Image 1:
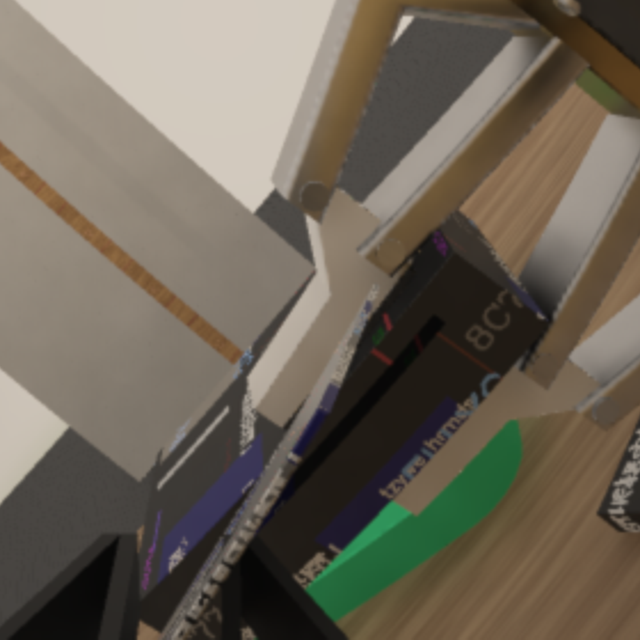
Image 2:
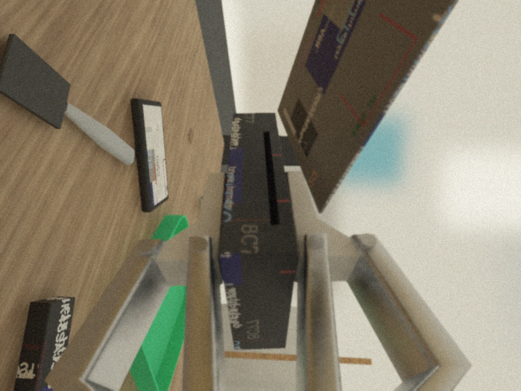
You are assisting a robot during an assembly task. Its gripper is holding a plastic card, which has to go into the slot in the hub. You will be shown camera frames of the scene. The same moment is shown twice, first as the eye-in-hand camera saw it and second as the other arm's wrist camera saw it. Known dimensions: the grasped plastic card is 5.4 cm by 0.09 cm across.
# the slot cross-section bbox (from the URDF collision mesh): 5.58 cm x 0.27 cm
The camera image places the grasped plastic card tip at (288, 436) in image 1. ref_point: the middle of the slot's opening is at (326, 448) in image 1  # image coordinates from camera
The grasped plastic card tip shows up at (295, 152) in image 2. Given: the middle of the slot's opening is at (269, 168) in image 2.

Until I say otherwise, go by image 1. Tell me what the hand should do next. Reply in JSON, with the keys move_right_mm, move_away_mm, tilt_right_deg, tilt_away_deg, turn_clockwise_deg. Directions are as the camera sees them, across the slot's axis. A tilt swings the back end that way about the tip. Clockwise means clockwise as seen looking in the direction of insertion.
{"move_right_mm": 5.7, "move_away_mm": 6.4, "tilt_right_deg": 8, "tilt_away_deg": 14, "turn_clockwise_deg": 9}
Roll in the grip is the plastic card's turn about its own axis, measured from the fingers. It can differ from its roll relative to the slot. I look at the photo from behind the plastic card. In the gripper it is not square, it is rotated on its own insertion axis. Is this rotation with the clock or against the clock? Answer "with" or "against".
with
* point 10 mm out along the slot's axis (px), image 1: (330, 478)
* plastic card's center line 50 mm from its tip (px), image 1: (227, 545)
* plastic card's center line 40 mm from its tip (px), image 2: (351, 24)
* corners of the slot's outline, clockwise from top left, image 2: (263, 131), (269, 131), (279, 224), (270, 225)
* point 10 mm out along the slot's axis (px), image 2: (270, 143)
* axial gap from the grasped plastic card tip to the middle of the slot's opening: 6.7 mm
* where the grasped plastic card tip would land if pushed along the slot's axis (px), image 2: (293, 168)
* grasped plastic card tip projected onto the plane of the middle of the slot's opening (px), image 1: (286, 416)
